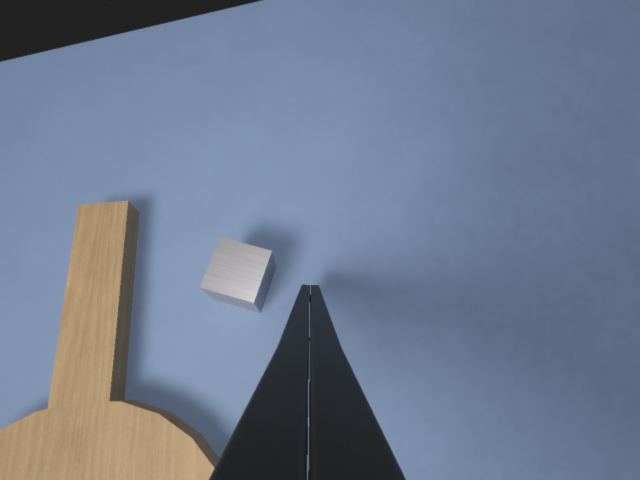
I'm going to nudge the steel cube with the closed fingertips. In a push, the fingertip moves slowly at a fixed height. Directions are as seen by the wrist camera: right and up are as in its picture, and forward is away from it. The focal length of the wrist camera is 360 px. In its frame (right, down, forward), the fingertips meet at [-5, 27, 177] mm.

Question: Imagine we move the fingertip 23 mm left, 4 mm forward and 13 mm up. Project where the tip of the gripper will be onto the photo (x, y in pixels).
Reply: [264, 269]

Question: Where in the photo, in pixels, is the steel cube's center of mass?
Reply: [241, 276]

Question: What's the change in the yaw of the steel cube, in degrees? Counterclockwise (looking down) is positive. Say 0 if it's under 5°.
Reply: 11

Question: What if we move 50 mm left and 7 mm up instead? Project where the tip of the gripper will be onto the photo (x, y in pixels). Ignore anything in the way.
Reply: [207, 280]

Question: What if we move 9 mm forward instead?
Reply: [311, 292]
